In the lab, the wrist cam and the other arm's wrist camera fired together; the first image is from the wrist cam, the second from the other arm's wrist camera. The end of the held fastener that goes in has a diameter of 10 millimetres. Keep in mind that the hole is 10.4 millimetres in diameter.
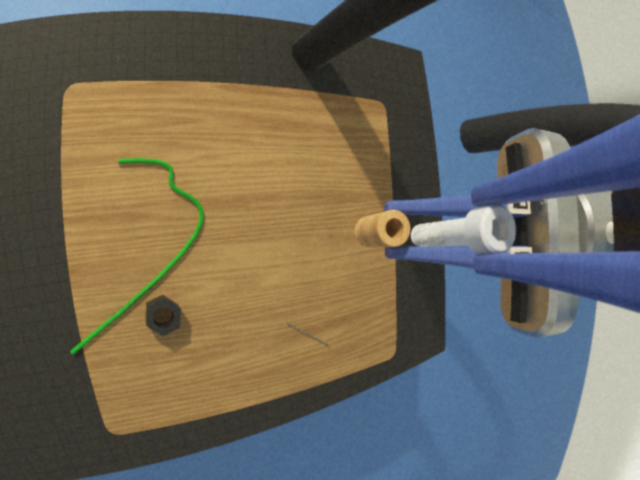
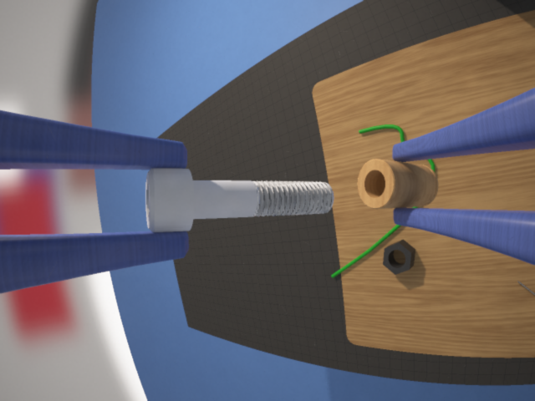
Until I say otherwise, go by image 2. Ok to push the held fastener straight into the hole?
No. Move the held fastener 4.8 mm up in the image. Then slide it straight in.
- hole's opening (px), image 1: (394, 228)
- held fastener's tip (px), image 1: (420, 235)
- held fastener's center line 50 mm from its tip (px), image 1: (495, 229)
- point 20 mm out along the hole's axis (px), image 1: (414, 225)
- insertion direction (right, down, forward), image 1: [-0.23, 0.04, 0.97]
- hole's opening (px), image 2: (374, 183)
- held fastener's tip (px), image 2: (324, 197)
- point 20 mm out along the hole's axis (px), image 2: (334, 182)
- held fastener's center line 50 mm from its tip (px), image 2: (157, 200)
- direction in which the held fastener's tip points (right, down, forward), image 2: [0.90, -0.01, 0.44]
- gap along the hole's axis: 24.8 mm
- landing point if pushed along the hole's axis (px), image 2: (375, 197)
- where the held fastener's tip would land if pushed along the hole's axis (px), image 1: (395, 237)
